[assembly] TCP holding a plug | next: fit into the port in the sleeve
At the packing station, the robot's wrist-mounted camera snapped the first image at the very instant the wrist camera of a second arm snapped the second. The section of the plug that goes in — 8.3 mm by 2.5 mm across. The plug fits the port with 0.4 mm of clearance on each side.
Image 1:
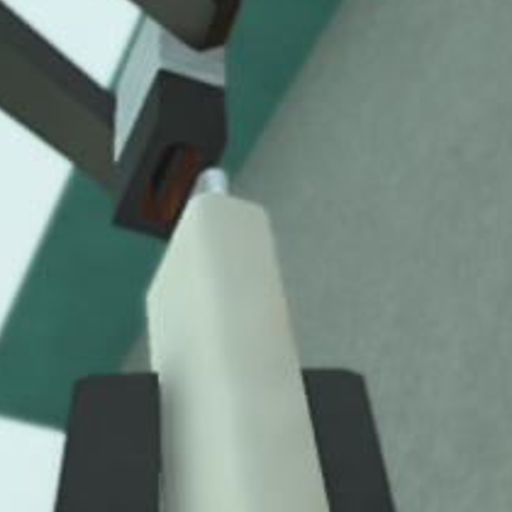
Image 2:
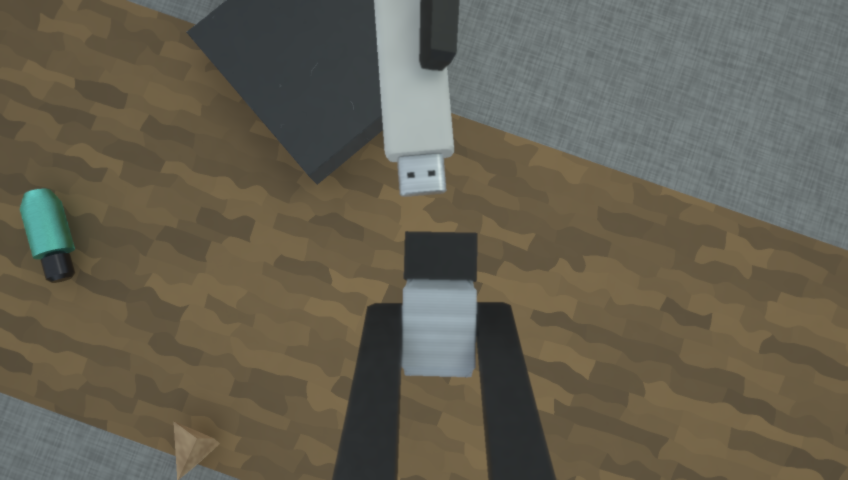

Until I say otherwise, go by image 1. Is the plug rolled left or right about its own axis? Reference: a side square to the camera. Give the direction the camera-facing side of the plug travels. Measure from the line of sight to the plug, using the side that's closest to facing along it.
Right
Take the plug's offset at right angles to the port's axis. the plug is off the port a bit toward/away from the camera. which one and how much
toward, 2.7 mm
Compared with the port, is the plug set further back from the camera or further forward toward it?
Further forward
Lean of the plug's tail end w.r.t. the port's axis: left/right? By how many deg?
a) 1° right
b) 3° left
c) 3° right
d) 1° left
c
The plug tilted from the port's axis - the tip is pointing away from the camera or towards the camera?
Away
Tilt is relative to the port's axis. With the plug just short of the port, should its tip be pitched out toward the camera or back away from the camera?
Out toward the camera
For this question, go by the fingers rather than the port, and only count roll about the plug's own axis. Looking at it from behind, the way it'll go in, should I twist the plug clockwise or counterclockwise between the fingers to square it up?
counterclockwise
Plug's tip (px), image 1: (199, 208)
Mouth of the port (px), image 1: (168, 183)
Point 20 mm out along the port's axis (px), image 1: (168, 337)
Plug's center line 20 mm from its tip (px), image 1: (220, 357)
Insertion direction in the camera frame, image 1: [-0.03, -0.61, 0.79]
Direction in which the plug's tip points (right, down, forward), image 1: [-0.09, -0.54, 0.84]
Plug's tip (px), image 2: (423, 194)
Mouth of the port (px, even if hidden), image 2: (441, 234)
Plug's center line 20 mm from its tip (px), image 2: (414, 86)
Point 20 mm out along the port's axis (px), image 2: (444, 121)
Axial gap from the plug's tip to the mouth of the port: 7.2 mm
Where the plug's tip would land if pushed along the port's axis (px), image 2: (422, 234)
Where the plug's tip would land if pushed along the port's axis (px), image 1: (198, 157)
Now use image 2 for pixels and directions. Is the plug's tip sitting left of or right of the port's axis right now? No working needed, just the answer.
Left
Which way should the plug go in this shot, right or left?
It should go right.
